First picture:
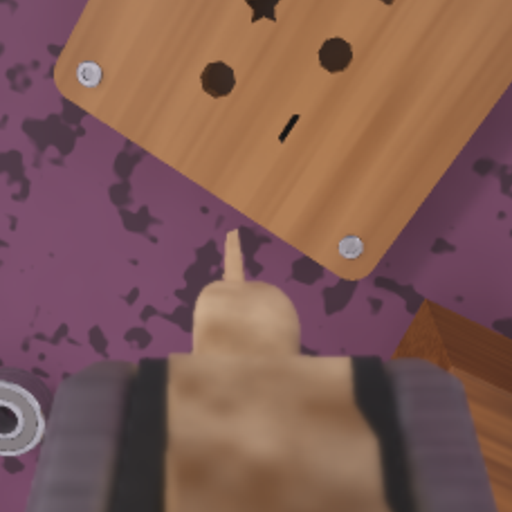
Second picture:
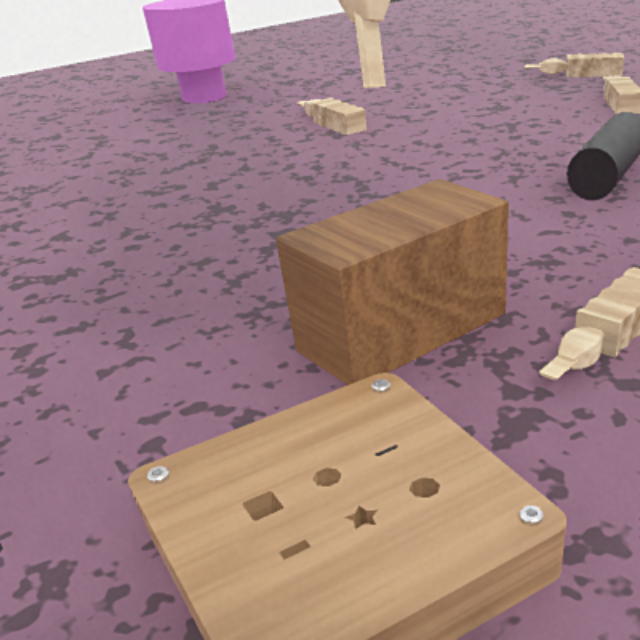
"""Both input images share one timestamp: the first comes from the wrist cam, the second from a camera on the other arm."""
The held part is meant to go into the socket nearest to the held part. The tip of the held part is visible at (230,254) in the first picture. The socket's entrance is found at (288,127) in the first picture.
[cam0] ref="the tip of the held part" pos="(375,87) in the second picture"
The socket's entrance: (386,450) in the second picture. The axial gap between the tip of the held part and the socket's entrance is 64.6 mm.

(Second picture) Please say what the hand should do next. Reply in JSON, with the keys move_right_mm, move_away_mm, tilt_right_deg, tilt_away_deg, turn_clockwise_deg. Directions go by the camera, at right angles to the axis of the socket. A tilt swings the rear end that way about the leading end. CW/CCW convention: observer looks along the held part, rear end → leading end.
{"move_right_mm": -3.7, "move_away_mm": -2.2, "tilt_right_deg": 2, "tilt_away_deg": -15, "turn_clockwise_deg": 28}
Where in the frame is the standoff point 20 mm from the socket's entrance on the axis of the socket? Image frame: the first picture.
(282,143)
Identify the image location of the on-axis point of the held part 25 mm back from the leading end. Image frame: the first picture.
(253,451)
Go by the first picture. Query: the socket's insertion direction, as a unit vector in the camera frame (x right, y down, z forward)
[0.06, -0.34, 0.94]
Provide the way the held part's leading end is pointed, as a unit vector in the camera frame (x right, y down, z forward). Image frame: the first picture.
[-0.10, -0.52, 0.85]
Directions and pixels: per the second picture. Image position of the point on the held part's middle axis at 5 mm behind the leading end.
(371,47)
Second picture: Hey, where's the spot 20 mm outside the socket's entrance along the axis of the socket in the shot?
(377,364)
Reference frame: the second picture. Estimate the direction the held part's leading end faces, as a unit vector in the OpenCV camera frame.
[0.11, 0.90, 0.42]
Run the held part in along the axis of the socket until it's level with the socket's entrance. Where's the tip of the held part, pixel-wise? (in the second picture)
(404,442)
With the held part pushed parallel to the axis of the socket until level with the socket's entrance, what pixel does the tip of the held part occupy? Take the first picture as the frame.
(274,150)
